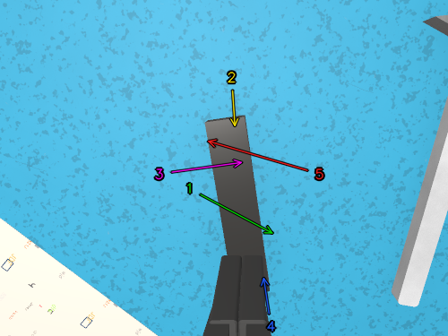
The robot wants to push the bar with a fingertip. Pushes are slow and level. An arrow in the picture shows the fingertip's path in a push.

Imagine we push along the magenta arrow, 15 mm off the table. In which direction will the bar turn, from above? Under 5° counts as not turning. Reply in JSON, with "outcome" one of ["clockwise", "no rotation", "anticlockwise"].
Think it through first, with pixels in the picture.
The push goes from [171, 172] to [241, 162].
In the picture, it goes mostly right.
The center of mass is at [239, 206].
The push's line passes above the center of mass.
Pushing right, above the center of mass, turns it clockwise.
Answer: {"outcome": "clockwise"}
